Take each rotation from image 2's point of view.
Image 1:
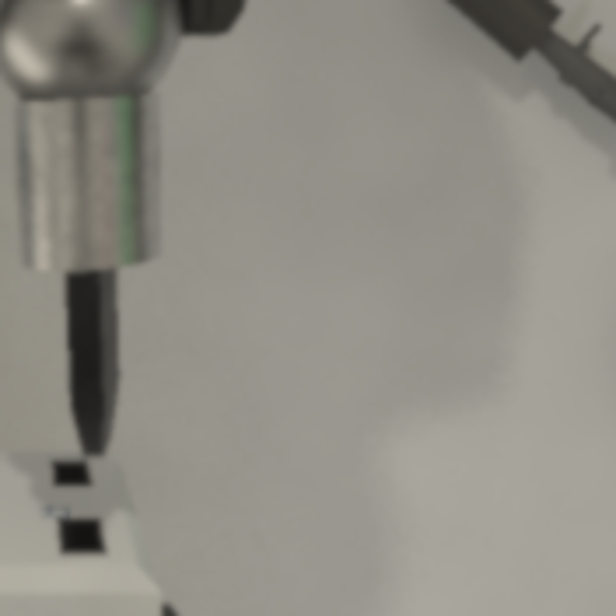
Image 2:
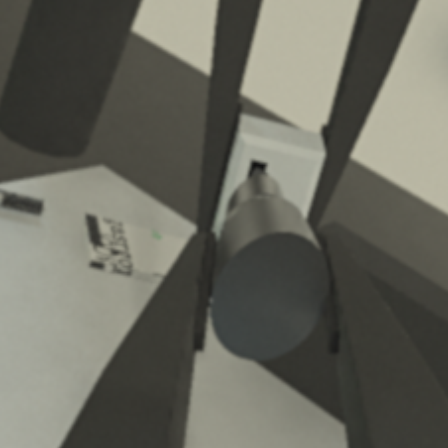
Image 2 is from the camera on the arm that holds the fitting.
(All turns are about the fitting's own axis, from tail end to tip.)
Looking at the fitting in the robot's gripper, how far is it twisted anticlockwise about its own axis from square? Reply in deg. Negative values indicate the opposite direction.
-24
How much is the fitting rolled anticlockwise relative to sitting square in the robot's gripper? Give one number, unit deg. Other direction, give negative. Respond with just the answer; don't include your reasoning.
-24
